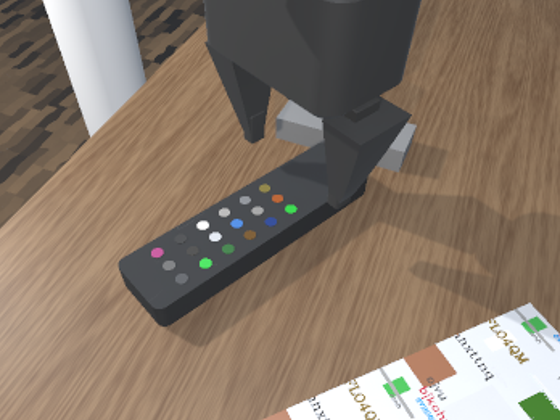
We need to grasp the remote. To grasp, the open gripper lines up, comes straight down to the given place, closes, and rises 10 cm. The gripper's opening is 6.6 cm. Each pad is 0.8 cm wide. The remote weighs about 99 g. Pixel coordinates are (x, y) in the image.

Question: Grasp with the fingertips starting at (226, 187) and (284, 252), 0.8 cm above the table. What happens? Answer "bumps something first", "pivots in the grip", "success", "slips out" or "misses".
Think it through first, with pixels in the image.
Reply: Way in: clear.
The fingers overlap it by 0.9 cm from their tips.
Width at the pads: 4.4 cm
Once gripped, the pads press on it about 5° from head-on.
Weight: about 99 g
Center of mass: (252, 224), 0.4 cm horizontally from the middle of where it's gripped
The pads can hold that.
Answer: success
